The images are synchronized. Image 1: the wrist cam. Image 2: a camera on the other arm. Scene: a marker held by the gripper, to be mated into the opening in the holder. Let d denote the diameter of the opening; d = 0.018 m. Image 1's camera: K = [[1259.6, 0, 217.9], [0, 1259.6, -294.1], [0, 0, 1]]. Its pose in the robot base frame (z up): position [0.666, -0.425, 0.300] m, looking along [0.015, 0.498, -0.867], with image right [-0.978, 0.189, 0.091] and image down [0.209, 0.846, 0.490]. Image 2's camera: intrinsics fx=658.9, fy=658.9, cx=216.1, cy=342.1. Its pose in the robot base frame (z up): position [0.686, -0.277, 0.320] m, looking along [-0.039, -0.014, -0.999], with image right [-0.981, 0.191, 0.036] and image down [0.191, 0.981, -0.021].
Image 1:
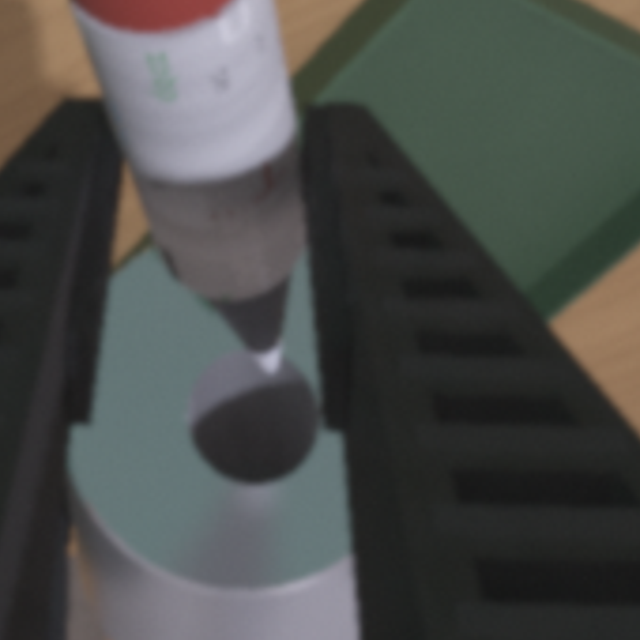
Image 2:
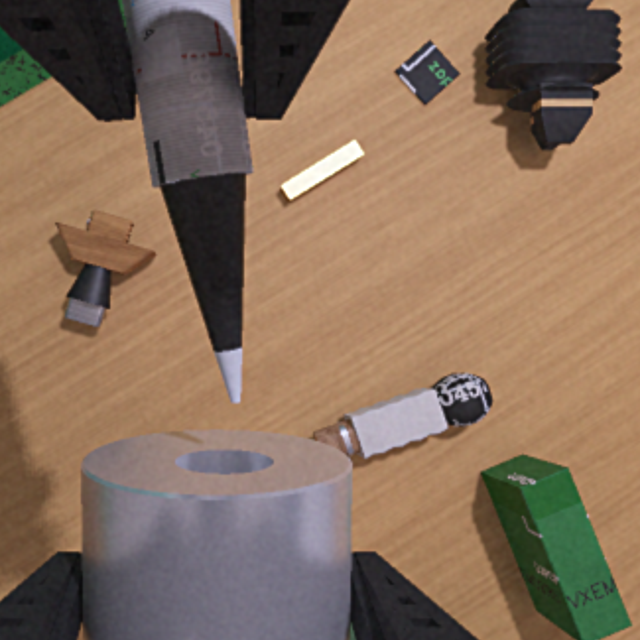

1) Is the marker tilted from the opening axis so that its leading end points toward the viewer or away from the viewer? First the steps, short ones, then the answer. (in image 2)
If it were straight, the marker would be seen about 81° from end-on
It's seen about 75° from end-on
Its tail end leans 81 - 75 = 6° toward the viewer, so its leading end points away from the viewer
Answer: away

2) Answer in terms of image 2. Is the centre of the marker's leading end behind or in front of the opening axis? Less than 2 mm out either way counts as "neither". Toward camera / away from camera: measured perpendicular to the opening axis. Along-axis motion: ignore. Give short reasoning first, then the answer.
Image 2: leading end at (235, 401), opening at (224, 460)
Image 1: leading end at (270, 365), opening at (253, 414)
Let g be the gap along the axis, d the offset away from image 2's camera, and s the offset to the right in image 2
s ≈ 2.0 mm
In image 2 it looks 10.7 mm out along the axis: 0.97 g + 0.24 d = 10.7
In image 1 it looks 5.8 mm out along the axis: 0.44 g + 0.89 d + 0.09 s = 5.8
Solving: g = 10.8 mm, d = 1.0 mm
Answer: neither

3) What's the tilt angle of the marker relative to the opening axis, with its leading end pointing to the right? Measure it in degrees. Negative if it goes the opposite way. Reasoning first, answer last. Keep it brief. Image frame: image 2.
Leading end at (235, 401)
50 mm back along its center line: (193, 119)
If it were straight, that would be at (236, 122)
The difference has a component of 41.7 px to the left
At about 5.75 px/mm, that's 41.7 / 5.75 = 7.3 mm
Its tail end leans asin(7.3 / 50) = 8° that way, so its leading end points to the right
Answer: 8

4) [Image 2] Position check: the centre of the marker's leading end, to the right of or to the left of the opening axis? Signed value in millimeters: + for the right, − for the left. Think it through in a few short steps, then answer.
Leading end at (235, 401), opening at (224, 460)
Gap along the axis ≈ 10.8 mm
Pushed straight in, it lands at (235, 459)
Its miss has a component of 11.2 px to the right
Scale that way ≈ 5.45 px/mm
Offset = 11.2 / 5.45 = 2.1 mm
Answer: 2.1
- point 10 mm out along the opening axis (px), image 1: (255, 376)
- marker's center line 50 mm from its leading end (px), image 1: (219, 173)
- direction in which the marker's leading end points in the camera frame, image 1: [0.13, 0.75, 0.65]
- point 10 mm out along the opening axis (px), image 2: (224, 406)
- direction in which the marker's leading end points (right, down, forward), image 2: [0.15, 0.97, 0.17]
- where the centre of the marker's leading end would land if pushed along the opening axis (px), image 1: (268, 406)

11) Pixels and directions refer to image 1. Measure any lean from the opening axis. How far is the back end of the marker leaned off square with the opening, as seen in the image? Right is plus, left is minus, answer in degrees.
-8°

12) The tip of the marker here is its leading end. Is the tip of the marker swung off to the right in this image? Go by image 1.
Yes.
